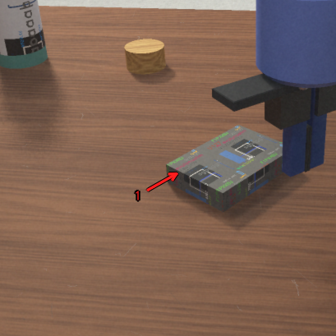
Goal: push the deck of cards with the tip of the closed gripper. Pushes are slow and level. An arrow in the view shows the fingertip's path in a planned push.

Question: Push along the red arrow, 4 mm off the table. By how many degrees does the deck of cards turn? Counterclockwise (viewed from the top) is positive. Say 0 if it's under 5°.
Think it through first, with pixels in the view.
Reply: The push goes from (148, 189) to (176, 173).
In the view, it goes mostly right.
The center of mass is at (231, 164). Projected to the push's height, it's at (231, 169).
The push's line passes above the center of mass.
Pushing right, above the center of mass, turns it clockwise.
Answer: -15
